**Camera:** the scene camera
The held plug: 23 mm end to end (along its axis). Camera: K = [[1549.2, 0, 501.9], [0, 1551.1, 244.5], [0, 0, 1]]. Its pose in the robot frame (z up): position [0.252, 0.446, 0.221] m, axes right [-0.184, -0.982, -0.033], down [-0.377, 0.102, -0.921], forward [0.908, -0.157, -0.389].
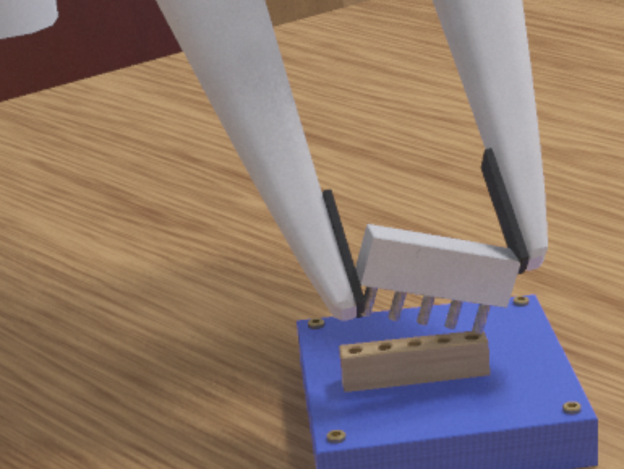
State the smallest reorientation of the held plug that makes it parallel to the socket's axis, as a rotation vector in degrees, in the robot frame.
[-18, -1, 0]
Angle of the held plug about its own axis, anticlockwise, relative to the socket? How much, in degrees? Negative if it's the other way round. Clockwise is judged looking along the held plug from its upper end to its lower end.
5
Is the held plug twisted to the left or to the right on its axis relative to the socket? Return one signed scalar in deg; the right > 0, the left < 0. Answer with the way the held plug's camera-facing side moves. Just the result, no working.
5
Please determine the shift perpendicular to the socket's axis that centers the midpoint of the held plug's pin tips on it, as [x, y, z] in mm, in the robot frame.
[2.1, 2.3, 0.0]
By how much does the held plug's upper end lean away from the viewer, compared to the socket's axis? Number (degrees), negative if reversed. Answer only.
3
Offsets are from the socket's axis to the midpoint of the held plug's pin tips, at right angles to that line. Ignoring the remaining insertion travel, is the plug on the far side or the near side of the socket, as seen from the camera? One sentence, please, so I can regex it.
It is on the near side.
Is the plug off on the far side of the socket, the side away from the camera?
No
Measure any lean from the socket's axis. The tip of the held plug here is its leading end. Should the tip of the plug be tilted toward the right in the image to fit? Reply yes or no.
yes
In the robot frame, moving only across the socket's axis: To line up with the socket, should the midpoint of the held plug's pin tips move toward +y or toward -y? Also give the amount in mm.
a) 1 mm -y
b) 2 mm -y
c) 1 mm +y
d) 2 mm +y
d
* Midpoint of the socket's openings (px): (413, 342)
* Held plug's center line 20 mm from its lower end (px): (441, 254)
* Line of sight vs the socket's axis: 64°
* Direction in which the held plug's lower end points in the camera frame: [-0.27, 0.91, 0.31]
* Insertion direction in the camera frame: [0.03, 0.92, 0.39]
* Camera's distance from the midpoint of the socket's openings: 41.9 cm
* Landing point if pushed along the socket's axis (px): (423, 345)
